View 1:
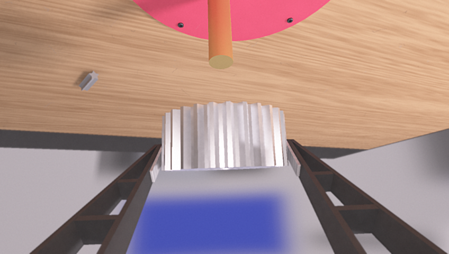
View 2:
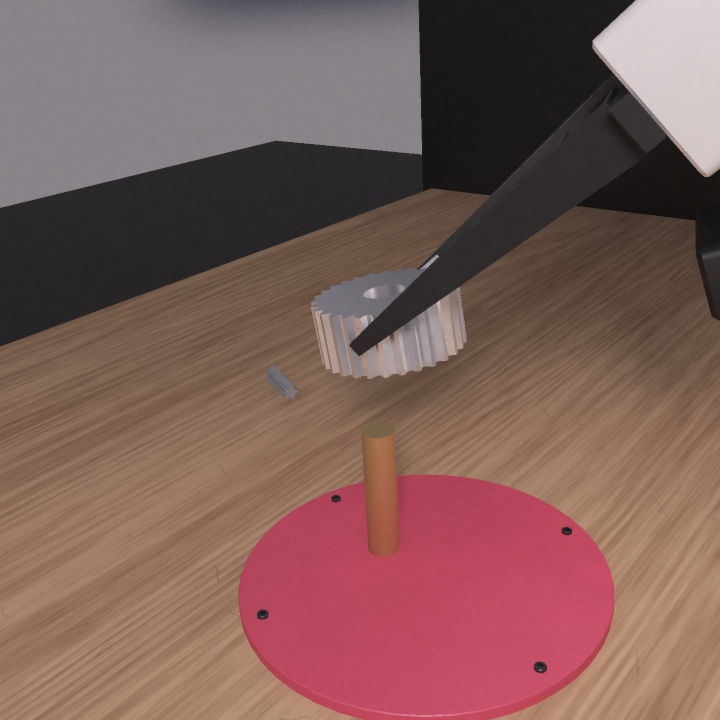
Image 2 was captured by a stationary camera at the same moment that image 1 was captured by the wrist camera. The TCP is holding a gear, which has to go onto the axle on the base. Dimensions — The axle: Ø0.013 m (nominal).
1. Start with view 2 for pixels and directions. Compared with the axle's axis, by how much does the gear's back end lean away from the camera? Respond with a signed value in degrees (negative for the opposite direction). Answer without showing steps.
3
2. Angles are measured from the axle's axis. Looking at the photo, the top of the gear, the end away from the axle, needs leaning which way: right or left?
right
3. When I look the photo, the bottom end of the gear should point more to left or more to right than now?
left
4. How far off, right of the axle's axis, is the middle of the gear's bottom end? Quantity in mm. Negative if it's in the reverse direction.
7.4
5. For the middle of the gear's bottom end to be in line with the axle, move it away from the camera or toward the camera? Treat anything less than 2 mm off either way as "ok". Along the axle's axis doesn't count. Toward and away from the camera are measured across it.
Away
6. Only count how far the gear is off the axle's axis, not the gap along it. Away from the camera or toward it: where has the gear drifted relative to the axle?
Toward it
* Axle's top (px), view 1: (221, 62)
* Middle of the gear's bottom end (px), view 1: (223, 119)
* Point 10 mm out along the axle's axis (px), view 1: (221, 79)
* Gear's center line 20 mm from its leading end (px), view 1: (224, 163)
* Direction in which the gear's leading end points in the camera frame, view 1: [-0.04, -0.98, 0.19]
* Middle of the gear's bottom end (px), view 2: (393, 348)
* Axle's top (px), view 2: (378, 430)
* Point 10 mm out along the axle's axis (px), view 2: (376, 407)
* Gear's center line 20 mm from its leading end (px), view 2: (385, 296)
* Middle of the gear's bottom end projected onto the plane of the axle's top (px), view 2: (397, 432)
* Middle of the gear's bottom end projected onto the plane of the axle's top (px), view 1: (220, 53)
